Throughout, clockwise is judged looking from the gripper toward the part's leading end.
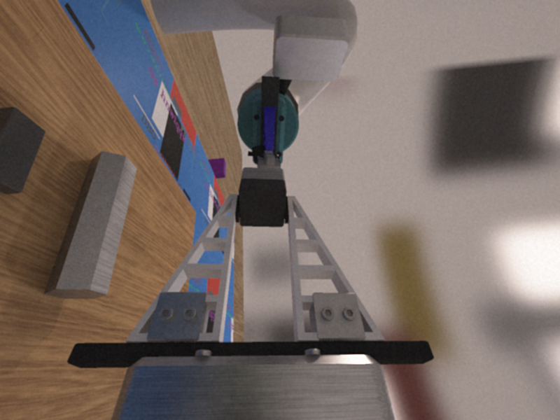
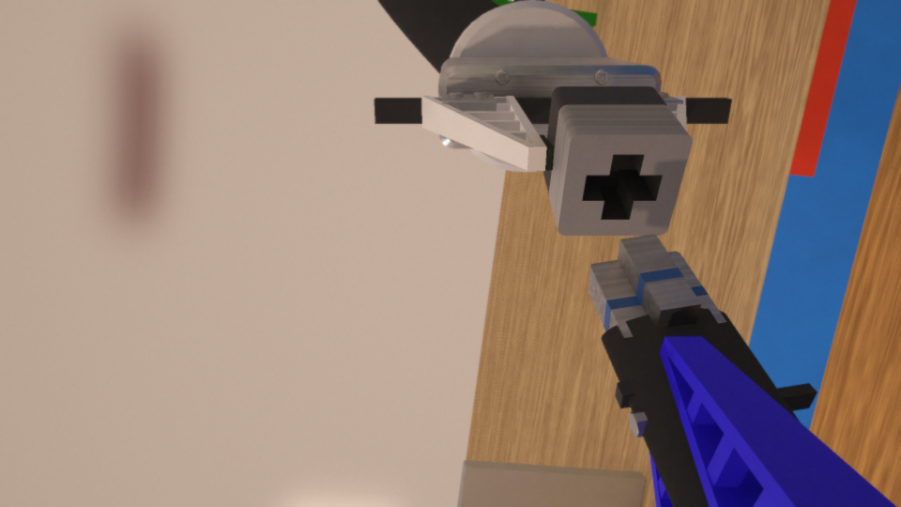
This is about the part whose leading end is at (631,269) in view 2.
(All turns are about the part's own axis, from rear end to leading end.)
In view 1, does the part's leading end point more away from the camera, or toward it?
Toward

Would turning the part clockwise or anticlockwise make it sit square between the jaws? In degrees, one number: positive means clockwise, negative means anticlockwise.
6

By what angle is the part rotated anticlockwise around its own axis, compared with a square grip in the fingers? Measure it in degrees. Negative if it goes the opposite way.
6
